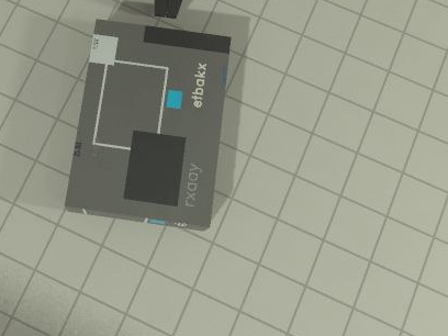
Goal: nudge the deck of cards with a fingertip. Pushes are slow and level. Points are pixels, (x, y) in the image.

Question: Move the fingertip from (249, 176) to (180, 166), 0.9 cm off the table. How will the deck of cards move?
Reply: It slides, and turns clockwise by about 10° (seen from above).
